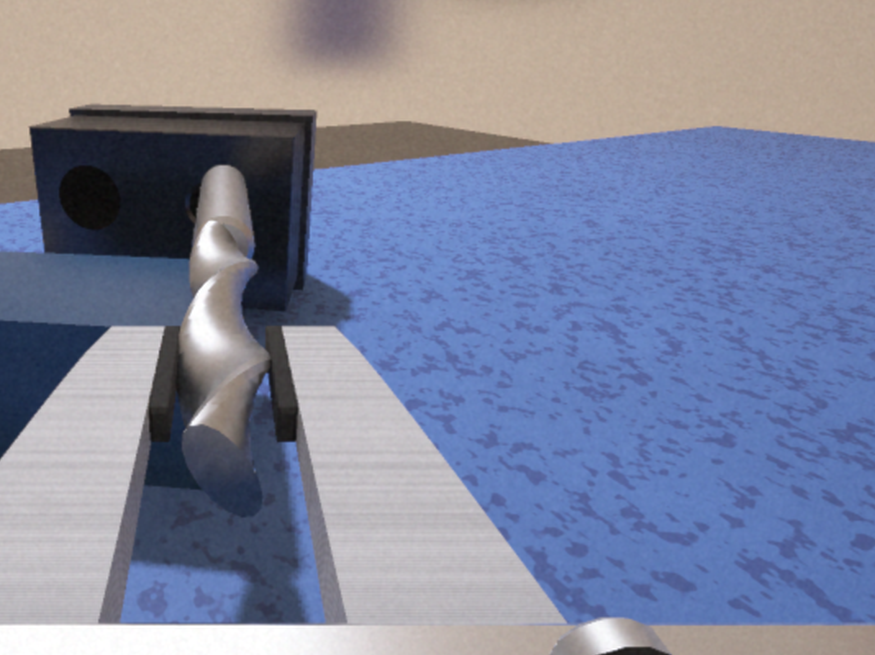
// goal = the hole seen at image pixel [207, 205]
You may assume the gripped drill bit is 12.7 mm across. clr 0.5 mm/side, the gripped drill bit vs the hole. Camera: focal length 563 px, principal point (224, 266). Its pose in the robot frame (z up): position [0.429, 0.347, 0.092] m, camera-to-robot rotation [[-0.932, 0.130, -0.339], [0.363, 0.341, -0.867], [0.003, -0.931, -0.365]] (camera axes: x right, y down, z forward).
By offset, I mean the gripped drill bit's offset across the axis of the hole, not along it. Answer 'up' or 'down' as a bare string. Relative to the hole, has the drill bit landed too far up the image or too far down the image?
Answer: up
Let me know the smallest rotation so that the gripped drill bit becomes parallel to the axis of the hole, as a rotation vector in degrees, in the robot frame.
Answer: [0, 0, -13]
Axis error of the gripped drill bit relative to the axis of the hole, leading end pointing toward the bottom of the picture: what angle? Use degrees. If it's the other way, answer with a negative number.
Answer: 0
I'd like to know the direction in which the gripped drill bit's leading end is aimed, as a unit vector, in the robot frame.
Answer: [-0.36, -0.93, 0.01]
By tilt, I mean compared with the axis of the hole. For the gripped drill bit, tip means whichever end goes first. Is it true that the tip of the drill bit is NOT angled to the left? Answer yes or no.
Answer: no
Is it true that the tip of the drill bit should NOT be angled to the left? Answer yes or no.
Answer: yes
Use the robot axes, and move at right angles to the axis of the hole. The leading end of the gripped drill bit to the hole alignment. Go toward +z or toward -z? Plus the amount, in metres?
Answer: 0.0122 m -z
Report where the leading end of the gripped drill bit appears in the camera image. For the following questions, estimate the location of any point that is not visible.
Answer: (223, 186)
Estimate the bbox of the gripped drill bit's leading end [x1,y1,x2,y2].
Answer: [206, 168, 240, 203]
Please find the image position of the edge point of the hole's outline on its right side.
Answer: (227, 207)
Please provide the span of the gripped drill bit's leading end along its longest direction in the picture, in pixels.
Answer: 35
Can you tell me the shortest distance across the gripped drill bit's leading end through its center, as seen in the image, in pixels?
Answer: 34
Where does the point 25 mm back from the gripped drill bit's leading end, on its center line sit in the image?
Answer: (223, 210)
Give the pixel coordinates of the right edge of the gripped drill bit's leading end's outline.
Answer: (241, 186)
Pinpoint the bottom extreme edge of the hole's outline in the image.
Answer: (208, 225)
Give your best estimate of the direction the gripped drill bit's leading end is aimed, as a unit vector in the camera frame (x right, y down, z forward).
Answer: [0.00, -0.37, 0.93]
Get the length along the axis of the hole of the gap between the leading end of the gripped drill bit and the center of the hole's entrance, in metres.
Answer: 0.0215
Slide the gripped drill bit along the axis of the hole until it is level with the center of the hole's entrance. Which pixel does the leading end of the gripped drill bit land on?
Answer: (238, 171)
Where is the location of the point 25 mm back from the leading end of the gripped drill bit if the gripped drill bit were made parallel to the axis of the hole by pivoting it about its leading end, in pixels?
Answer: (200, 208)
